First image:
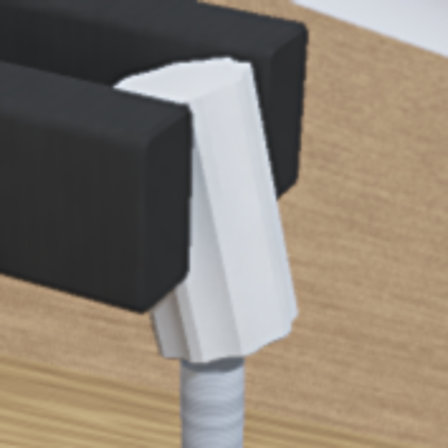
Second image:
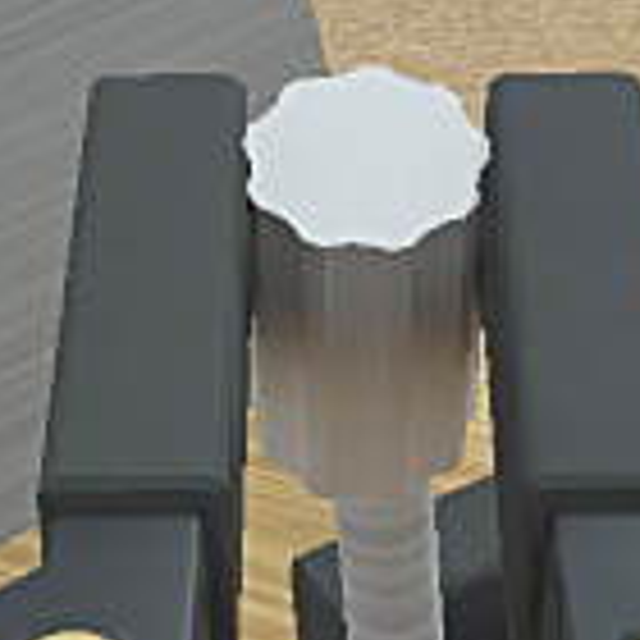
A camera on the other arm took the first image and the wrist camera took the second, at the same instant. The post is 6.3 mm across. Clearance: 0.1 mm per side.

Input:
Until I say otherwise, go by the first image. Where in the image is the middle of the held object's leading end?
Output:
x=226, y=332
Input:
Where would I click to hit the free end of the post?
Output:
x=212, y=360
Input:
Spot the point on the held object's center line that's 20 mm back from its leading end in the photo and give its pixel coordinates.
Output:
x=182, y=128
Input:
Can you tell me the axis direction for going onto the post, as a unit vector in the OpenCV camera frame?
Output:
[0.00, 0.83, 0.56]
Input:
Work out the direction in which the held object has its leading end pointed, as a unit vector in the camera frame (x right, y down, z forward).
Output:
[0.21, 0.83, 0.52]
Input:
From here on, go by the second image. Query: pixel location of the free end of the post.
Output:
x=379, y=459
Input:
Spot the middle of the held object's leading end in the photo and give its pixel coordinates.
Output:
x=363, y=416
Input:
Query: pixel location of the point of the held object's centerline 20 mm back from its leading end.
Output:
x=365, y=203
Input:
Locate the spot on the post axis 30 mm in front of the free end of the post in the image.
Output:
x=344, y=63
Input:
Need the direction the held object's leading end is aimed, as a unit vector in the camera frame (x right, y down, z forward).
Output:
[0.00, 0.64, 0.77]
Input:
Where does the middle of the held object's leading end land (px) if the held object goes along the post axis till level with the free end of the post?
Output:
x=366, y=449
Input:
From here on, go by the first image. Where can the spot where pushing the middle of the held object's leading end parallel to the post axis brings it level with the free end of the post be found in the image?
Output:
x=226, y=359
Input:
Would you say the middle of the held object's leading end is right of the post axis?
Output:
Yes
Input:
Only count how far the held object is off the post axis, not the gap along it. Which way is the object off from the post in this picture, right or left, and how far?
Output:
Right, 1.3 mm
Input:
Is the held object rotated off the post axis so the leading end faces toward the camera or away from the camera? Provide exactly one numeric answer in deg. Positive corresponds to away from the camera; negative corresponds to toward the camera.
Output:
-1.7
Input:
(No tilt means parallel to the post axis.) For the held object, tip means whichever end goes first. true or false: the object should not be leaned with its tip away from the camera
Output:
false
